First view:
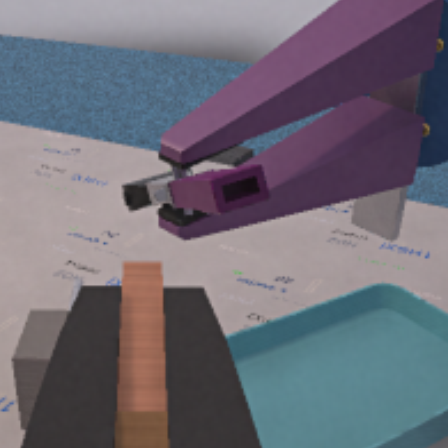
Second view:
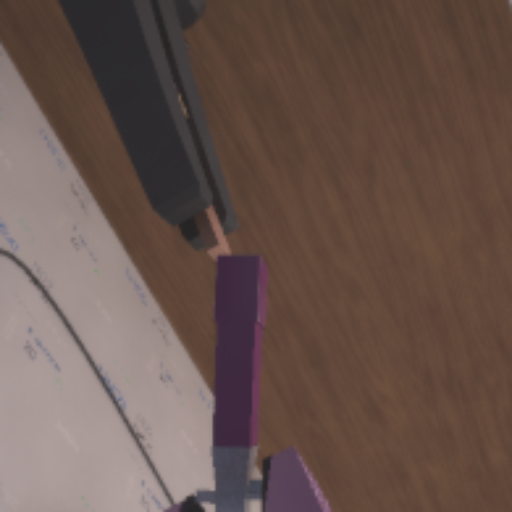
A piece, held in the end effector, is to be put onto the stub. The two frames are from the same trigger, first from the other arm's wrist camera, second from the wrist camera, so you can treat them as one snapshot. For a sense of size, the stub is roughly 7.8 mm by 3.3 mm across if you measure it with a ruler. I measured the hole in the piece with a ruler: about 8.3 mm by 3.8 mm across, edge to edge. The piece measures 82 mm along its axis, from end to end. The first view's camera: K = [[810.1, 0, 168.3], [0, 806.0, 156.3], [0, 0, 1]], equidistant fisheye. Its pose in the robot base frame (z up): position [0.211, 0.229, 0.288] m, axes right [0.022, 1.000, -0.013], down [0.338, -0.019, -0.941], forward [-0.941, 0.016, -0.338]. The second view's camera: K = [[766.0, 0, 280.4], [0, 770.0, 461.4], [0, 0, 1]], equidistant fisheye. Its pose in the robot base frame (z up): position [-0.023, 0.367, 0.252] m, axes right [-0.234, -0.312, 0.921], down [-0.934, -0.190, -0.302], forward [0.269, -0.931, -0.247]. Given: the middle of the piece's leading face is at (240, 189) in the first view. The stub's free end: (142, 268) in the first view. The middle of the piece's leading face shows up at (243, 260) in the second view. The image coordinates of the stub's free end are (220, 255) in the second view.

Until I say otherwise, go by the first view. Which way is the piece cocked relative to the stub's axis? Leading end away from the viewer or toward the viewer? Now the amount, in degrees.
26° toward
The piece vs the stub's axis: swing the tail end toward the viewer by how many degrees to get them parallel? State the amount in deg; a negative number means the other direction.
26
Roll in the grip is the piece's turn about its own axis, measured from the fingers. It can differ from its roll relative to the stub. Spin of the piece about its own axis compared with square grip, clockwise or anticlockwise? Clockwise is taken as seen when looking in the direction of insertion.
Clockwise
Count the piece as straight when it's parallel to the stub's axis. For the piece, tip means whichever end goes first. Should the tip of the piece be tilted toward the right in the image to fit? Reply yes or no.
no
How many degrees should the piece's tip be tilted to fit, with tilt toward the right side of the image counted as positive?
-17°
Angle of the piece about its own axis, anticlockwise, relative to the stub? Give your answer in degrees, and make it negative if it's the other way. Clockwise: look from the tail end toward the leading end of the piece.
-13
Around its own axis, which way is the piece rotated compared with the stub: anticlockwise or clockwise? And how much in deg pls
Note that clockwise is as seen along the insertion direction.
13° clockwise
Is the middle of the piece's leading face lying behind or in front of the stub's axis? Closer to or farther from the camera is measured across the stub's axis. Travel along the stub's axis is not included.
In front
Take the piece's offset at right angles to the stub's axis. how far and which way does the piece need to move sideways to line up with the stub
21.9 mm left
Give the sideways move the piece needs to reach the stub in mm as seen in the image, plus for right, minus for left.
-21.9 mm
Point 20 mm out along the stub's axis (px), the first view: (142, 218)
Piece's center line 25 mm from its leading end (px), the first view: (205, 189)
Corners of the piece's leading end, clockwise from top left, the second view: (216, 253), (260, 254), (268, 266), (227, 266)
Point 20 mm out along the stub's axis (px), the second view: (248, 330)
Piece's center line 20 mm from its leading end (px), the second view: (238, 367)
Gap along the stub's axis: 17.5 mm
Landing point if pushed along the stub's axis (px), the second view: (215, 191)
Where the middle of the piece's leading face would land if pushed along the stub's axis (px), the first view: (249, 231)
